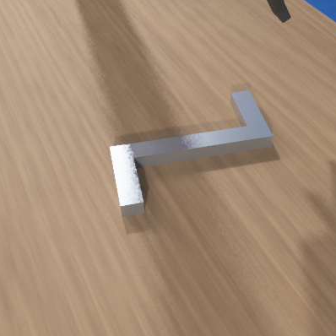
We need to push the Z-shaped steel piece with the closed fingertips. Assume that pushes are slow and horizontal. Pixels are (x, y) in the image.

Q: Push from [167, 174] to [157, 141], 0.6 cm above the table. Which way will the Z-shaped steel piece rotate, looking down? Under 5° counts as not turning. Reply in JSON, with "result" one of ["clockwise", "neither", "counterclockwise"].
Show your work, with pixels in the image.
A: In the image, it goes mostly up.
The center of mass is at [192, 146].
The push's line passes left of the center of mass.
Pushing up, left of the center of mass, turns it clockwise.
Answer: {"result": "clockwise"}
